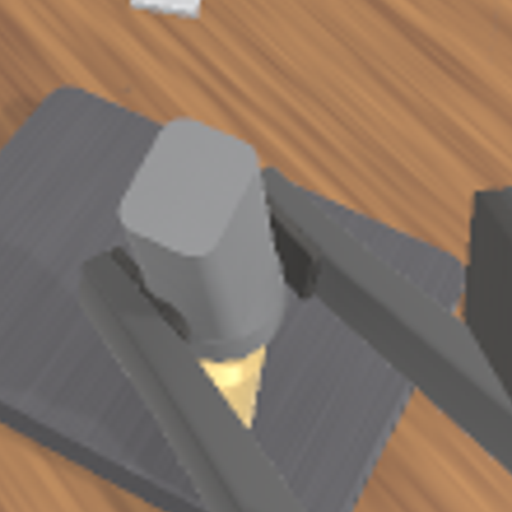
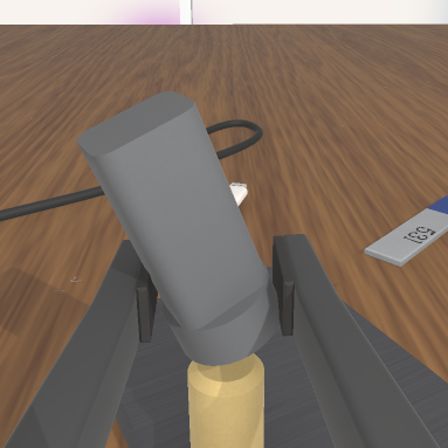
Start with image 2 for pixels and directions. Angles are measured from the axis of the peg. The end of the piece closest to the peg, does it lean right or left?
It leans right.
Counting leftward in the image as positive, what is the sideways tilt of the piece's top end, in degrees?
19°
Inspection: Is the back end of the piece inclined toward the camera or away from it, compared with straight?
The back end is inclined 8° toward the camera.
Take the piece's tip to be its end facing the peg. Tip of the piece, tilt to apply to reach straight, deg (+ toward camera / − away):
8°
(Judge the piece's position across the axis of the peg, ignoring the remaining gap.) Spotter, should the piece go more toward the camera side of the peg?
Yes
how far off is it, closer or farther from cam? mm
farther, 2.4 mm
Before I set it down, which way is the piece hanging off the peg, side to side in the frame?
Right
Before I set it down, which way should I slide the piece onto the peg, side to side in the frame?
Left
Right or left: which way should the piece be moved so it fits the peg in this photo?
left
